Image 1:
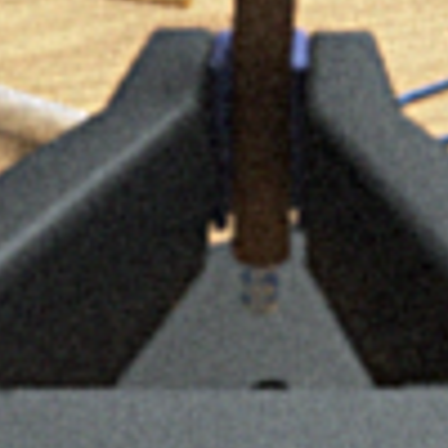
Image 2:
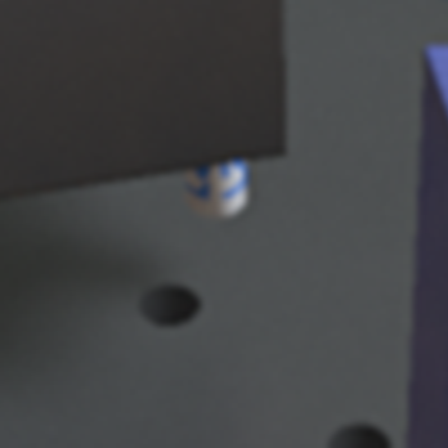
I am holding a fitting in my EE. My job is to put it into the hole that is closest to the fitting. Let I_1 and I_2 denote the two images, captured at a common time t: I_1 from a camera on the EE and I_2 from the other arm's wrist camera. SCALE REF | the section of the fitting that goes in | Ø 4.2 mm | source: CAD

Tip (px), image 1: (260, 308)
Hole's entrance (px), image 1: (270, 389)
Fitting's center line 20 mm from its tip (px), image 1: (262, 150)
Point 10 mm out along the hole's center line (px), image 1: (269, 313)
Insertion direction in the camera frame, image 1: [-0.02, 0.92, 0.39]
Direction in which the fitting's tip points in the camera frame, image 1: [-0.05, 0.92, 0.39]
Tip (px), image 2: (215, 198)
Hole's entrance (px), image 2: (169, 305)
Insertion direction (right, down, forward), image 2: [0.03, 0.69, 0.72]
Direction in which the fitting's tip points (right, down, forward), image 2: [0.03, 0.67, 0.74]
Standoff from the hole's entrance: 8.7 mm
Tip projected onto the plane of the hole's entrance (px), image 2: (219, 288)
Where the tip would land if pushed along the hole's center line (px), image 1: (261, 373)

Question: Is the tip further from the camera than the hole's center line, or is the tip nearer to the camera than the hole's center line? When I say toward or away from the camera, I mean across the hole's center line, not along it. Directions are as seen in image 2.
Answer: Further

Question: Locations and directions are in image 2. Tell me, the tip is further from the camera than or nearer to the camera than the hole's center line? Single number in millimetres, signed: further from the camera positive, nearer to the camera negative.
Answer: 1.6

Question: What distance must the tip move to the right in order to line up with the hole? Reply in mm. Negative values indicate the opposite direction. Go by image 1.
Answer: 1.1

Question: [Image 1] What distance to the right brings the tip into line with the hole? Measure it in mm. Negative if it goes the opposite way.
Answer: 1.1

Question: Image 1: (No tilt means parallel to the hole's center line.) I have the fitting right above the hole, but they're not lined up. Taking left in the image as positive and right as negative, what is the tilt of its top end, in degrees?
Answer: -2°

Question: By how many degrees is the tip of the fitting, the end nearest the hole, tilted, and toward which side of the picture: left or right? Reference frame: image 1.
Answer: 2° to the left
